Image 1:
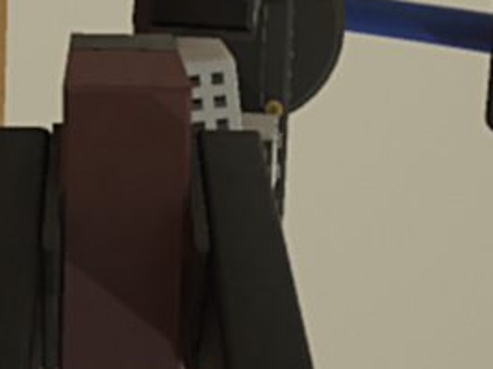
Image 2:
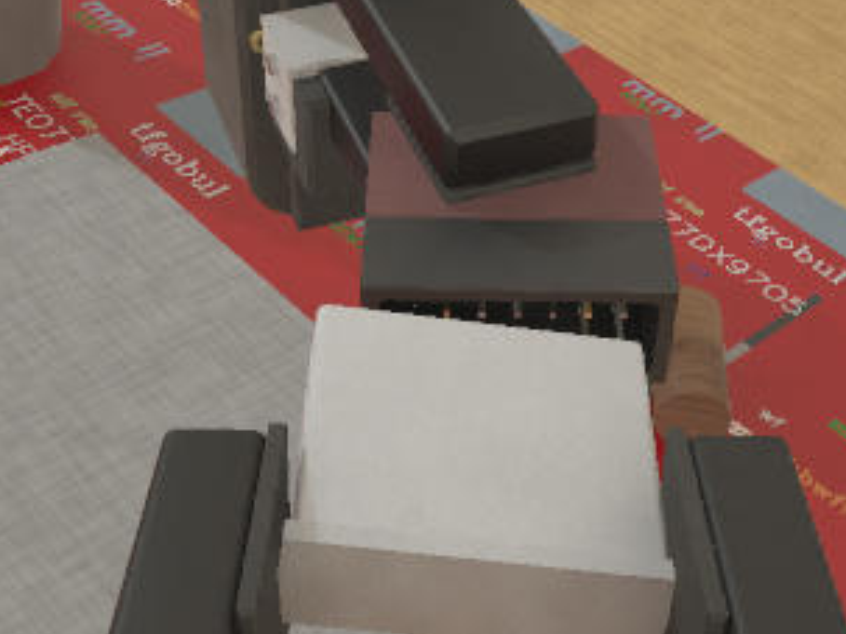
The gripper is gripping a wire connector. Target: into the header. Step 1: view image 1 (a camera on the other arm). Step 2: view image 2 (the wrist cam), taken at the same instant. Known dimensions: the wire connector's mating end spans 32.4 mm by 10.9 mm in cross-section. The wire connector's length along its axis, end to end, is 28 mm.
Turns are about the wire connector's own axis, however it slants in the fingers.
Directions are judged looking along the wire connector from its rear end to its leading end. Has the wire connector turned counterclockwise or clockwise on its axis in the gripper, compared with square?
Clockwise

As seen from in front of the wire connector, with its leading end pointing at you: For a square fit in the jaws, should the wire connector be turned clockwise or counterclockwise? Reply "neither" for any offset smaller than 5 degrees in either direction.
Clockwise

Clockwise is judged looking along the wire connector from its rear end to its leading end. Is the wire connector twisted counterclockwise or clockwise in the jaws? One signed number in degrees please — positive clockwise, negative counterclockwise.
8

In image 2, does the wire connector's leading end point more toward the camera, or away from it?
Away

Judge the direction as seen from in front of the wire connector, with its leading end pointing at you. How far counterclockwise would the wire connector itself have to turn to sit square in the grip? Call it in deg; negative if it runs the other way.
-8
